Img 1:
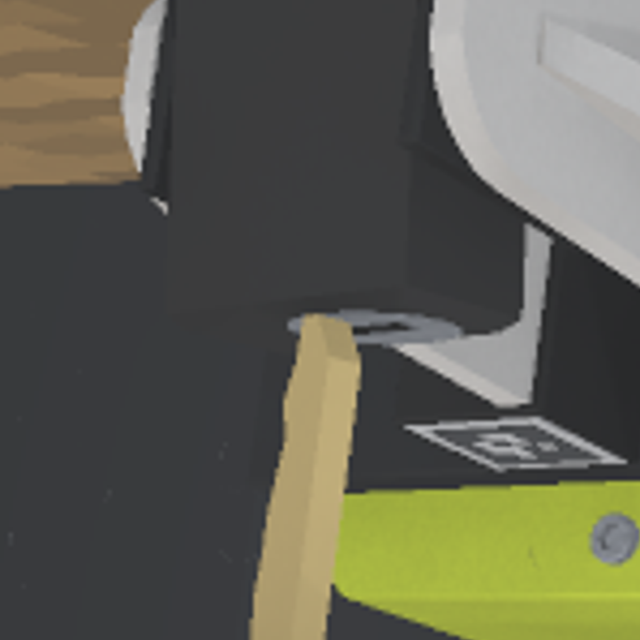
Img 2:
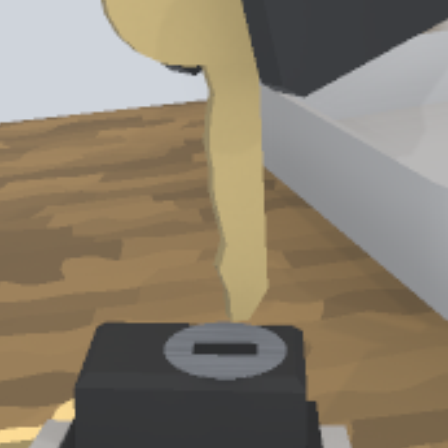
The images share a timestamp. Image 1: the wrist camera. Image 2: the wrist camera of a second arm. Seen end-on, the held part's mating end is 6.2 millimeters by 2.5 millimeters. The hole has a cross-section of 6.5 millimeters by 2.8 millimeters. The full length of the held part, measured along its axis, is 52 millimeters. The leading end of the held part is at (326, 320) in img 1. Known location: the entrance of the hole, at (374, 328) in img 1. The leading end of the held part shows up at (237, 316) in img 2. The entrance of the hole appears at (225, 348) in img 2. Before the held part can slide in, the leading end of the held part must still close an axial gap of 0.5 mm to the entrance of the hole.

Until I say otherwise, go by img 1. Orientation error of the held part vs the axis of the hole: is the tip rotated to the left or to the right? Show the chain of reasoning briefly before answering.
Tip at (326, 320)
20 mm back along its center line: (286, 616)
If it were straight, that would be at (314, 619)
The difference has a component of 27.7 px to the left
At about 14.94 px/mm, that's 27.7 / 14.94 = 1.9 mm
Its tail end leans asin(1.9 / 20) = 5° that way, so its tip points to the right
Final answer: Right

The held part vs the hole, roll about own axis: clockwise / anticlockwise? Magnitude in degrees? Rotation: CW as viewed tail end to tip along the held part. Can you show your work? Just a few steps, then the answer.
Across its tip, its midline runs from (310, 315) to (341, 324)
Matched to the hole, that would run from (314, 315) to (338, 324)
So it's rolled about 17° anticlockwise
Final answer: 17° anticlockwise

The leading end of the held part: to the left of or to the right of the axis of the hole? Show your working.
Tip at (326, 320), hole at (374, 328)
Gap along the axis ≈ 0.5 mm
Pushed straight in, it lands at (326, 312)
Its miss has a component of 48.8 px to the left
Scale that way ≈ 14.68 px/mm
Offset = 48.8 / 14.68 = 3.3 mm
Final answer: Left

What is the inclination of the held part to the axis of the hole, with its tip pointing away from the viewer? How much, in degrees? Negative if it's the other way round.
1

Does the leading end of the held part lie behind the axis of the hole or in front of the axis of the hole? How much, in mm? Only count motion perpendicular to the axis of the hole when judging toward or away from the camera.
5.5 mm in front

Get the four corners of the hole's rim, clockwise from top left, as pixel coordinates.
(326, 329), (398, 321), (423, 328), (352, 335)

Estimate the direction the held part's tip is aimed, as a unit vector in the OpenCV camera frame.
[0.13, -0.99, 0.00]

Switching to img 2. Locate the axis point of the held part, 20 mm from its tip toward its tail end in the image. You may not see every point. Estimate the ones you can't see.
(229, 128)

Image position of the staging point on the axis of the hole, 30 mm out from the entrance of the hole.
(228, 49)

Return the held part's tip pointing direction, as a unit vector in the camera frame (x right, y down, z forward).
[0.04, 0.99, 0.11]

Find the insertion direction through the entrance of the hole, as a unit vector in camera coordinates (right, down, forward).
[-0.01, 0.98, 0.19]

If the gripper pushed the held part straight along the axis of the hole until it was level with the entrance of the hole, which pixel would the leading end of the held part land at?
(237, 321)
